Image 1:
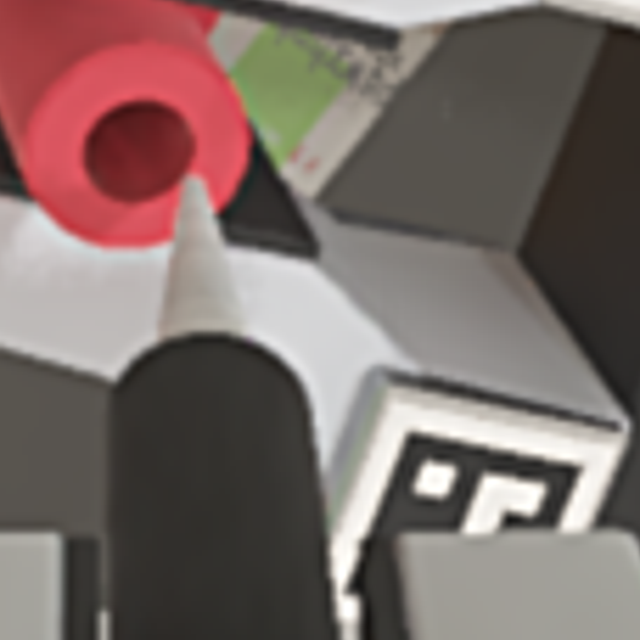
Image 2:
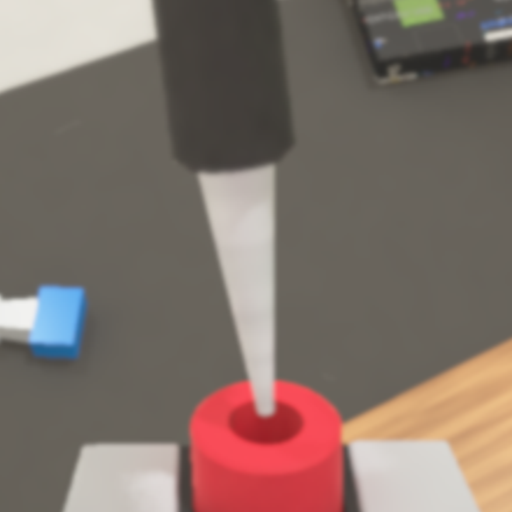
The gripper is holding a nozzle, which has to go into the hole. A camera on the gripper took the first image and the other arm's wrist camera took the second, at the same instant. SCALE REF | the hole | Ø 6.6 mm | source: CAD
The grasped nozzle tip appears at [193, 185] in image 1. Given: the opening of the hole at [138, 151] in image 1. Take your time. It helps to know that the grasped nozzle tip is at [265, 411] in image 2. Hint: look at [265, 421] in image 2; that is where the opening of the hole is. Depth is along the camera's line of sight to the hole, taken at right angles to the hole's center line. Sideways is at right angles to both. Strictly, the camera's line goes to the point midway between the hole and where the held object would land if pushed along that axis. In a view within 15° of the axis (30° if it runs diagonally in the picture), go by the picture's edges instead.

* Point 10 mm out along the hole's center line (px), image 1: [181, 238]
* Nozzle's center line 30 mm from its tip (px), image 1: [215, 519]
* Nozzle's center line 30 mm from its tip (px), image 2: [221, 54]
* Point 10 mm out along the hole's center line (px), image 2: [263, 319]
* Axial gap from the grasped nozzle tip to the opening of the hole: 2.8 mm
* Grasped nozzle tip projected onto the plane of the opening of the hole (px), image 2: [266, 440]
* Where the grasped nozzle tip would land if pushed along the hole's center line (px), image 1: [180, 162]

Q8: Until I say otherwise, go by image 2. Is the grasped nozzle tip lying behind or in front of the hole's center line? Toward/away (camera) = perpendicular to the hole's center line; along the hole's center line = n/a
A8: In front

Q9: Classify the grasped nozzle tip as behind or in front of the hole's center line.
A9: In front

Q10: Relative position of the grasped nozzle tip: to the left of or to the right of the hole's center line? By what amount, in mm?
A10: 0.0 mm

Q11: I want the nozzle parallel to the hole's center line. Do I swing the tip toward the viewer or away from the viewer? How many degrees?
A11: Away, 11°

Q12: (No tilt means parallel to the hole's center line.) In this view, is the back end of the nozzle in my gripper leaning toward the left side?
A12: Yes

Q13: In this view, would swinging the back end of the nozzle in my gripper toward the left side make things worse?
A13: Yes
